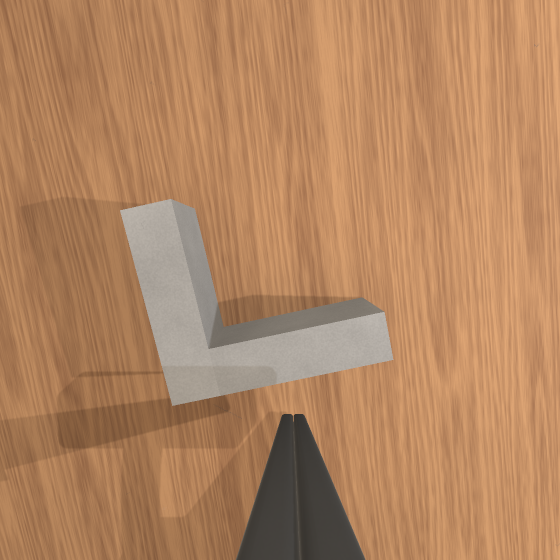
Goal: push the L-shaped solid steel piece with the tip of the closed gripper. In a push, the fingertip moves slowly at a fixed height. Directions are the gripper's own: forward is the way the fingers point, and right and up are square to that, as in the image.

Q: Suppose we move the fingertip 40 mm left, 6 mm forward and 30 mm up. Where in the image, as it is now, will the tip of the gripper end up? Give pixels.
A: [195, 349]

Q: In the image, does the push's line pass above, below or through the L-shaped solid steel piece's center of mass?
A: Below it

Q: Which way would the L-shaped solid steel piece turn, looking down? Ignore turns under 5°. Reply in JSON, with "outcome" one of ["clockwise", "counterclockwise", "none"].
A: {"outcome": "clockwise"}

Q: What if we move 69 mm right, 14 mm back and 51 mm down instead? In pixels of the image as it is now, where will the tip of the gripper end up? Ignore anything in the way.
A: [453, 544]

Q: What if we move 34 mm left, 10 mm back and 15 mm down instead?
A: [209, 468]
